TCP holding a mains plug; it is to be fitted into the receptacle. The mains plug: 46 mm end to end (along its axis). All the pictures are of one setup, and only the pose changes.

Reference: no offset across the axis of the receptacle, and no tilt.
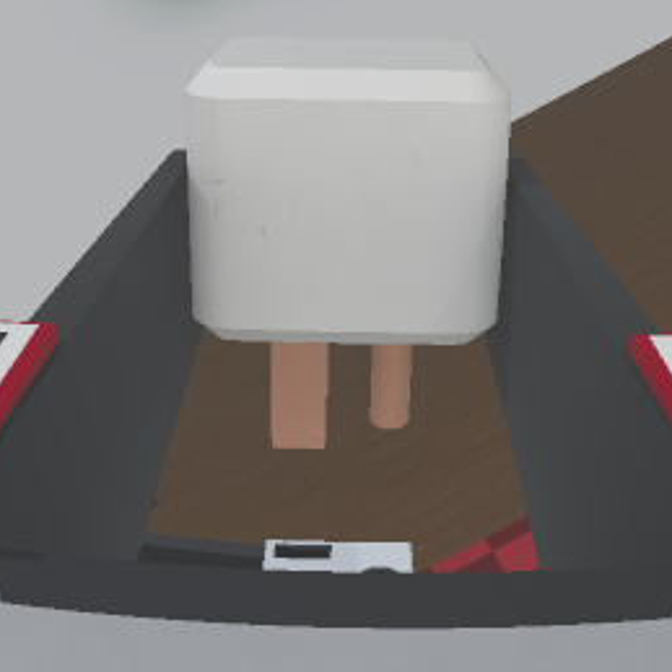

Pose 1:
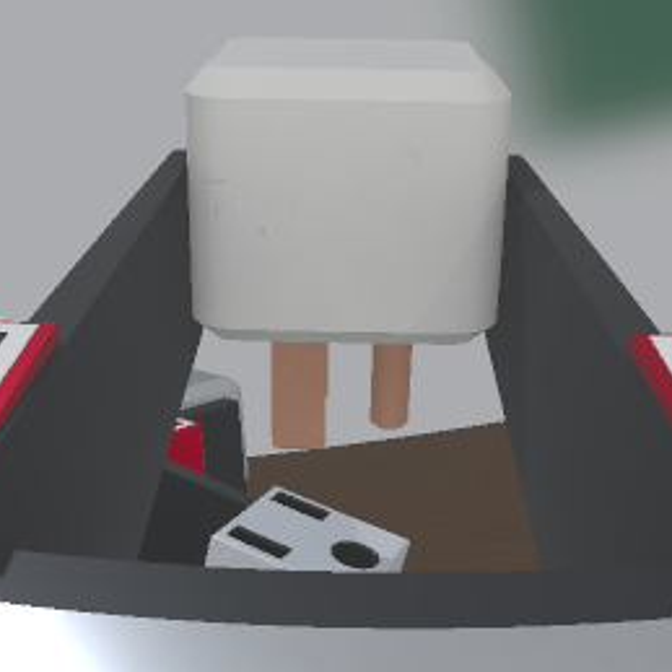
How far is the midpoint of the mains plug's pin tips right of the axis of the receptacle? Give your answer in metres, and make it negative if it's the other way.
-0.0005
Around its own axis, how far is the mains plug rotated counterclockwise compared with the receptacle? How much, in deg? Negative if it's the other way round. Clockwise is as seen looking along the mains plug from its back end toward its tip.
23
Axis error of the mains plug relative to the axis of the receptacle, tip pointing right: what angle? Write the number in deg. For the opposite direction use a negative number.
11

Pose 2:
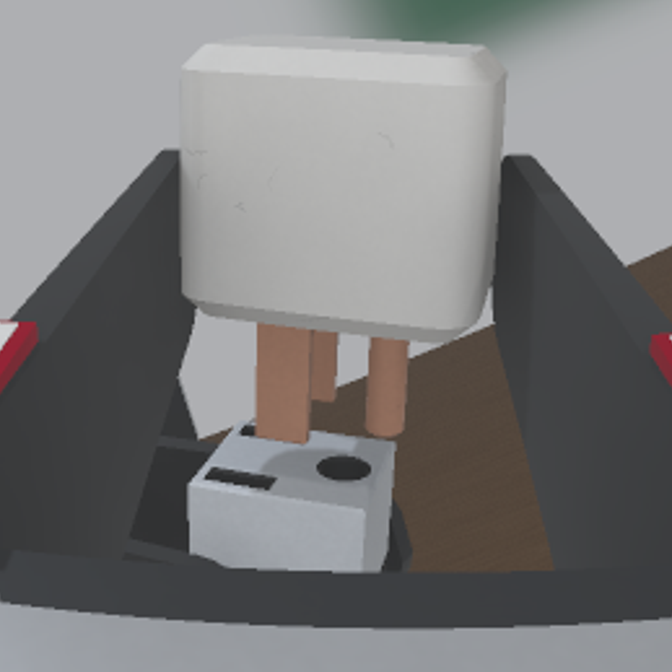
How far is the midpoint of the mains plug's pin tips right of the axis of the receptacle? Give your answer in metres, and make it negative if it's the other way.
0.0048
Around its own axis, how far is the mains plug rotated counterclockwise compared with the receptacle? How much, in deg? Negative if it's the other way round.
-1
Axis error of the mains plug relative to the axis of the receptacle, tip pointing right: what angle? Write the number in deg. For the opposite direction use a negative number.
0

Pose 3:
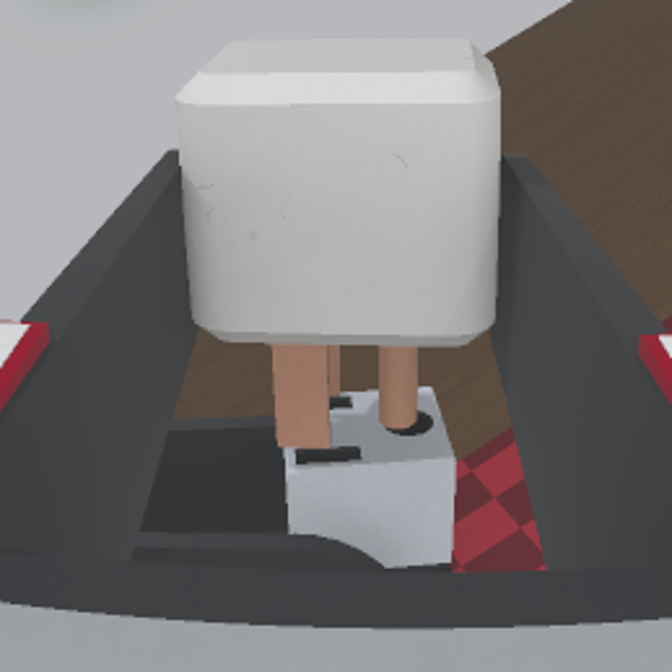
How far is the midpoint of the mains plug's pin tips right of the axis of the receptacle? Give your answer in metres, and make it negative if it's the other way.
-0.0017
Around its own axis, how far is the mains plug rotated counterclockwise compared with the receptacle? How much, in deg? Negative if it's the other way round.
-10
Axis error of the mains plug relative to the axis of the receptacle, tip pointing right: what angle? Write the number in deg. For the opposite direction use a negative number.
0

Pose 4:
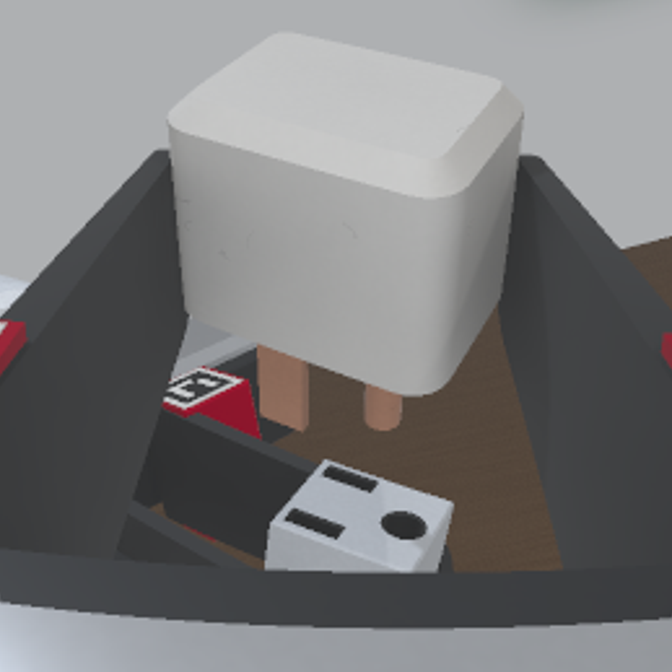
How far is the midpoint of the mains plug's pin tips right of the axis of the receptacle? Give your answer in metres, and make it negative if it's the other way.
-0.0057
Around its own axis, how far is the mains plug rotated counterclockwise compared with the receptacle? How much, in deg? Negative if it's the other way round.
-3
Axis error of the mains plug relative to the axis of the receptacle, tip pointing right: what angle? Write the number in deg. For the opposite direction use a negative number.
5

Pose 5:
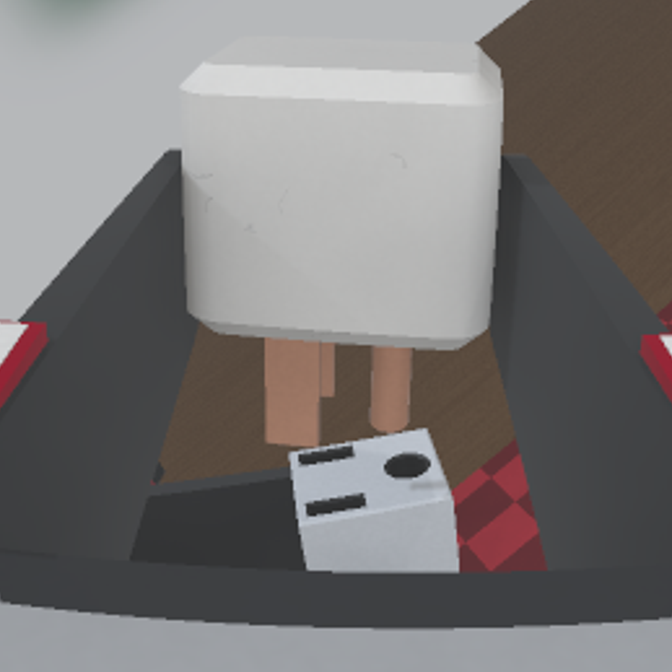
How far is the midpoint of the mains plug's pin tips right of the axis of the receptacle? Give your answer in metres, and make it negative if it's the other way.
-0.0022
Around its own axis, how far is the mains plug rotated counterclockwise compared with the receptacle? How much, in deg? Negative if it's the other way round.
-14
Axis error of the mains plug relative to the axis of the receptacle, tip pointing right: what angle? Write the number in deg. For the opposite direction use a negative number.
-9

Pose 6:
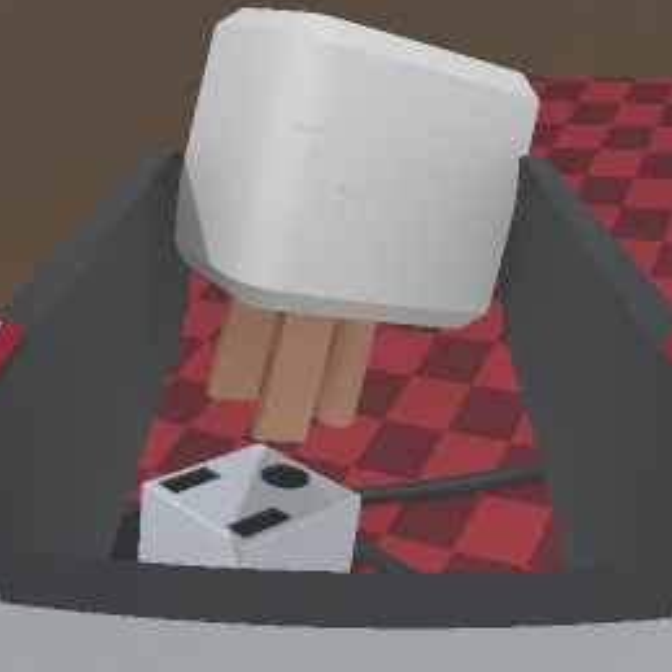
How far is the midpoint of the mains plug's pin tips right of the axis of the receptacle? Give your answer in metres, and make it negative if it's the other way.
0.0037
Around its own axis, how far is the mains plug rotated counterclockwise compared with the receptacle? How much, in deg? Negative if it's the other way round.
-19
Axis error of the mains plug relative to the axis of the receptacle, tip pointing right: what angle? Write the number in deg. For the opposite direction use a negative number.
-7

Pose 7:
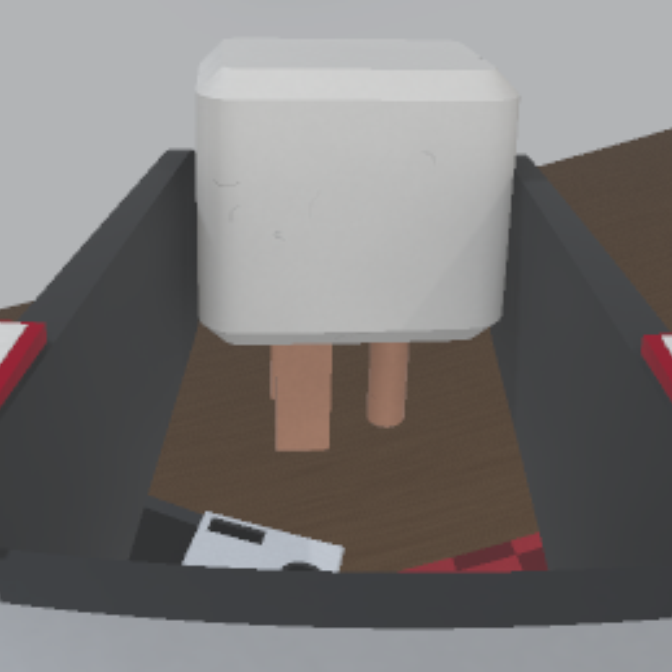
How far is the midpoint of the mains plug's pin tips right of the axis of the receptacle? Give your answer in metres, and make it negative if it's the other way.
0.0055
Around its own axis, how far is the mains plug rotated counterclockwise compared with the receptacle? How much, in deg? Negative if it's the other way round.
14
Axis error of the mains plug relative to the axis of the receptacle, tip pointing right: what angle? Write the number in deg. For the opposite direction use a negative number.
10
